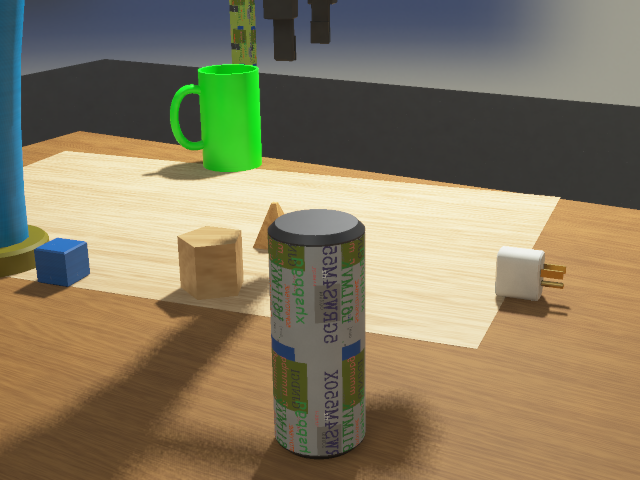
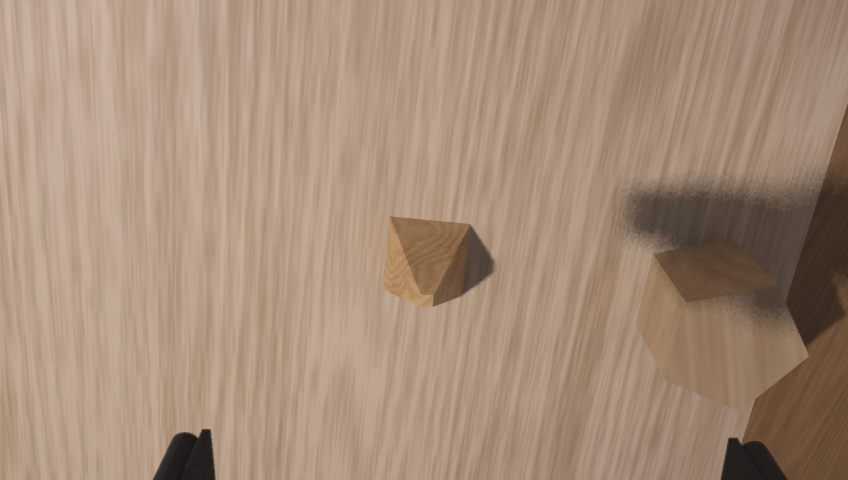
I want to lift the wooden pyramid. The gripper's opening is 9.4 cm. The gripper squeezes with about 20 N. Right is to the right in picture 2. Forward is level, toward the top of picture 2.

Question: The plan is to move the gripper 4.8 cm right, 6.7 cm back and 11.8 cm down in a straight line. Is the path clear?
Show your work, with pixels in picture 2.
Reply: Path of the gripper's tip: [468, 470] to [583, 413]
Height above the table: 17.8 cm to 6.0 cm
Nothing is in the way.
Answer: Yes
